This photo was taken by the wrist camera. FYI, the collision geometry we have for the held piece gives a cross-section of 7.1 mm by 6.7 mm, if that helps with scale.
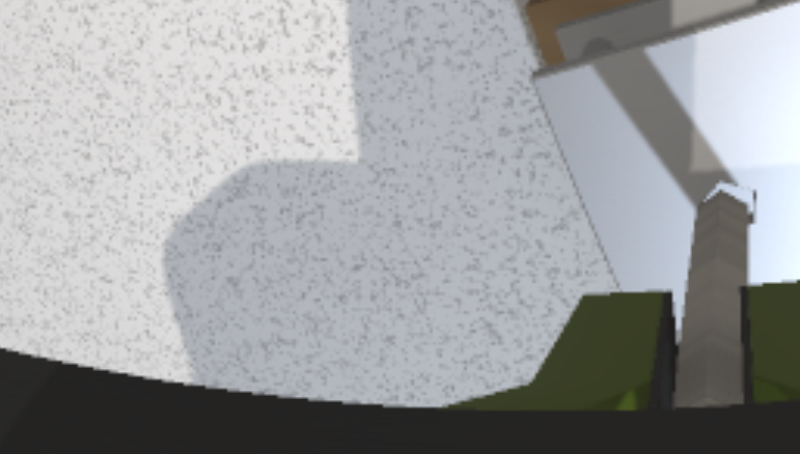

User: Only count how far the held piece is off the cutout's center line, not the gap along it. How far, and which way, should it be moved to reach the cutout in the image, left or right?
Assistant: 0.9 mm right

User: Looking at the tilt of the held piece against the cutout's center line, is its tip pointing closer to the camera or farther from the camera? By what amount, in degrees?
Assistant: farther, 5 degrees

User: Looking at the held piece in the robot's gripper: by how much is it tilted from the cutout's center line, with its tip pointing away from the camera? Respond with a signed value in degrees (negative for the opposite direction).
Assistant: 5

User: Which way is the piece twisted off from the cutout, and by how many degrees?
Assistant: Clockwise, 13°

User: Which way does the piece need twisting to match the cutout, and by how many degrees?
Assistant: Counterclockwise, 13°

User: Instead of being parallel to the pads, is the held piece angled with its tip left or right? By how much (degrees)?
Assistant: right, 2 degrees
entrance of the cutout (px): [729, 207]
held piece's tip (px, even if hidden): [723, 212]
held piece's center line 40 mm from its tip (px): [712, 372]
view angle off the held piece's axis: 25 degrees
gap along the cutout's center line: 1.4 mm
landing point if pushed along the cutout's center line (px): [722, 207]
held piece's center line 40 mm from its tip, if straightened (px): [724, 397]
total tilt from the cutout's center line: 5 degrees
